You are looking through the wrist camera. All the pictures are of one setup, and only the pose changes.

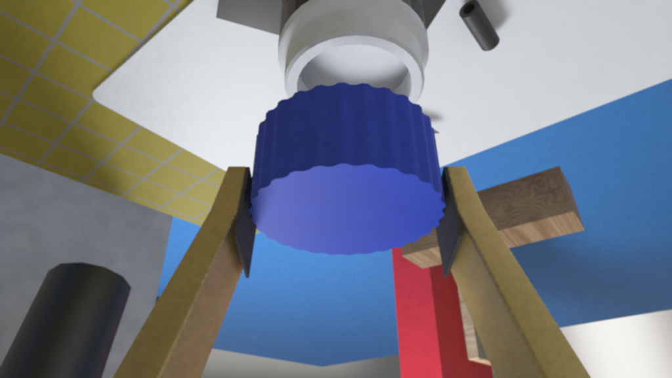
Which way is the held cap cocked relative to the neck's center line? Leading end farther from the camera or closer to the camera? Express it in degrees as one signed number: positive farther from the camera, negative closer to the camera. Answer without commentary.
0
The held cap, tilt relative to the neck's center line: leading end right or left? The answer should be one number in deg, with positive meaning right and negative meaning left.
0
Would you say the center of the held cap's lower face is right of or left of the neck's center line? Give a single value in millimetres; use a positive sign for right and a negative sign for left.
-3.4
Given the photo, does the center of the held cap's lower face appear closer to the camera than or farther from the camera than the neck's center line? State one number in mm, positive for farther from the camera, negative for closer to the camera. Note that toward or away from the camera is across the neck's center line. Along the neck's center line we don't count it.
-6.9

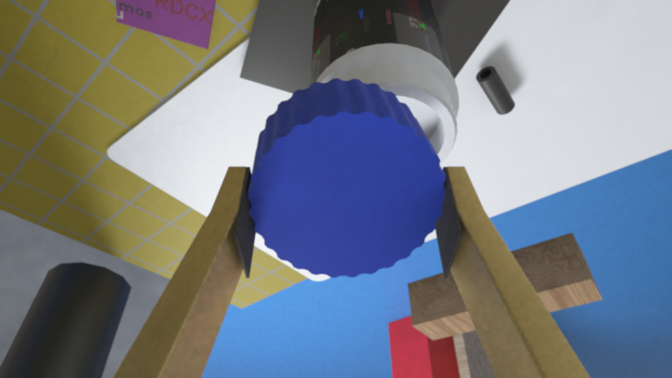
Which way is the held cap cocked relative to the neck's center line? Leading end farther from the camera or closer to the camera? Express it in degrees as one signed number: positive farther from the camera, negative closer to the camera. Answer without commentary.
18
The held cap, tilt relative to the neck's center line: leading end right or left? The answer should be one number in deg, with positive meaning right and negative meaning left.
-6
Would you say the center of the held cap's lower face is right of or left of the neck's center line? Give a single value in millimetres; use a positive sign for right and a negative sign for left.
-15.6
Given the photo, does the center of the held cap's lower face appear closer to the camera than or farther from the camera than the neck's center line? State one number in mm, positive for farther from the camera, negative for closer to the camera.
-7.3

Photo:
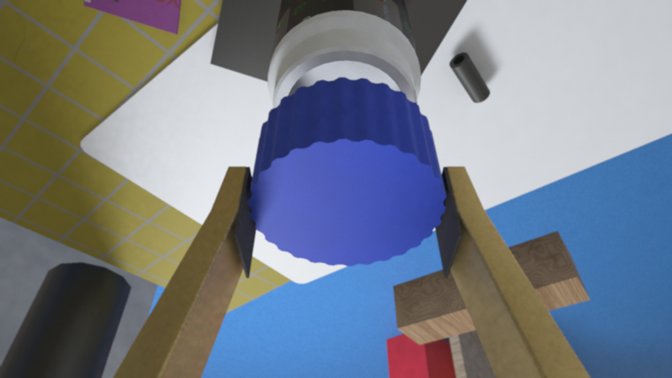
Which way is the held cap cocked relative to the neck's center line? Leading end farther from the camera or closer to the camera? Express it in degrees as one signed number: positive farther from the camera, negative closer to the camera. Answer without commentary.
0
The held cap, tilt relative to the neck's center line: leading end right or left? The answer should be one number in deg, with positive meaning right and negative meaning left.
0
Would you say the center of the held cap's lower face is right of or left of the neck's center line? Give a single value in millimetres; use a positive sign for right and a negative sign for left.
0.0
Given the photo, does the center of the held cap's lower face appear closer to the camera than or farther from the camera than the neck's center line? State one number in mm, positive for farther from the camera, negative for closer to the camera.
0.0

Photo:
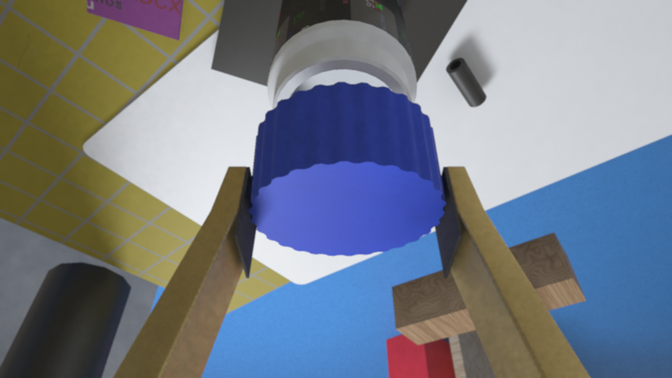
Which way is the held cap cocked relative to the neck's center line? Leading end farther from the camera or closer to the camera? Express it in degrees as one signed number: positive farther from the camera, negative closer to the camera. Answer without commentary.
-10
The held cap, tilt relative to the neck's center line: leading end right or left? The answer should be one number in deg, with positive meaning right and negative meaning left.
-1
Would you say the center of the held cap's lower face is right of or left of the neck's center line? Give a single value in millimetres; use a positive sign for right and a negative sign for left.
0.6
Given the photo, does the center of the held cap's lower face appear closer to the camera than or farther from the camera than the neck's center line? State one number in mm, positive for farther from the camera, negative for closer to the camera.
-6.7

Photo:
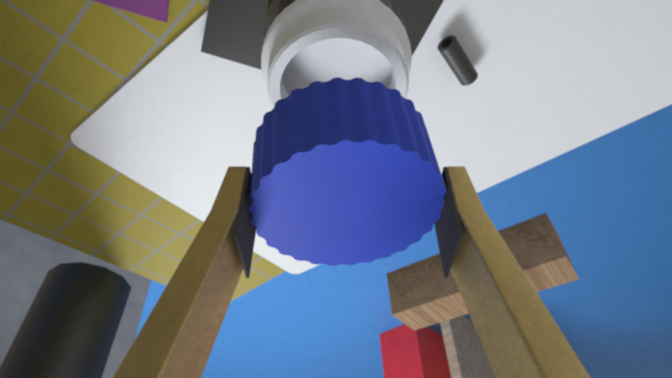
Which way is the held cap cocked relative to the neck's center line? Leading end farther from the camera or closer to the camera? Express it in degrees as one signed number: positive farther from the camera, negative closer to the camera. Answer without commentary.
0
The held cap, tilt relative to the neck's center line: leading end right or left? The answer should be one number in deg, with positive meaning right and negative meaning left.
-2
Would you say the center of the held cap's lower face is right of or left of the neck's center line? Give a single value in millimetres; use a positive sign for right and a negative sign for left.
-0.4
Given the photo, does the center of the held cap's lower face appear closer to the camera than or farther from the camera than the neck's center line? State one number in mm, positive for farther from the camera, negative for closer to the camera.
3.1

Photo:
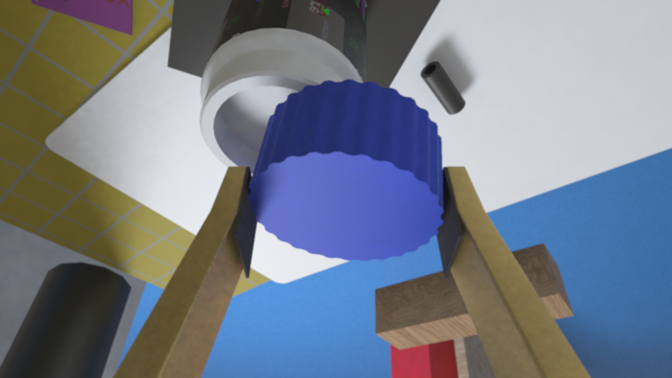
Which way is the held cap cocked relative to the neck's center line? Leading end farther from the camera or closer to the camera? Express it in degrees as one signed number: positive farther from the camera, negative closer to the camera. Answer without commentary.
-5
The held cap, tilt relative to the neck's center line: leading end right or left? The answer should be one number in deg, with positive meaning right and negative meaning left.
4
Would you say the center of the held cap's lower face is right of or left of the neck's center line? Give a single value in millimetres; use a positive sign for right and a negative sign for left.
23.6
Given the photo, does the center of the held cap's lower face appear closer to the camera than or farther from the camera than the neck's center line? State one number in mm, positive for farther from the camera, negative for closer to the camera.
-2.8
